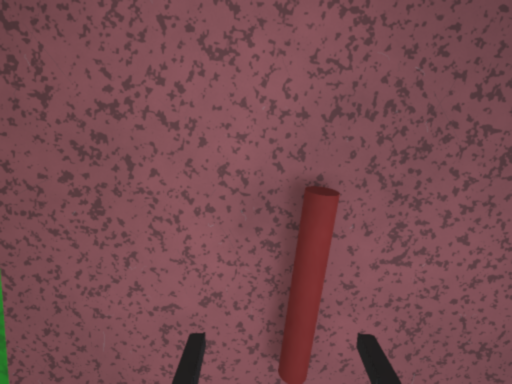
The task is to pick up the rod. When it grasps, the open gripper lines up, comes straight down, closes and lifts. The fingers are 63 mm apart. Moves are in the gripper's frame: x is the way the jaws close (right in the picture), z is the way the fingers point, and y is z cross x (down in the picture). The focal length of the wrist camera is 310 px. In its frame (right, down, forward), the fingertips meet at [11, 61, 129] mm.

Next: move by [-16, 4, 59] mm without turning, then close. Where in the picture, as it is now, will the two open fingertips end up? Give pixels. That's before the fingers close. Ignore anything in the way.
[195, 273] and [299, 273]

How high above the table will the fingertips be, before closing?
5 mm

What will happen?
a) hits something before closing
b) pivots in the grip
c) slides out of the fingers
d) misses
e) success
a
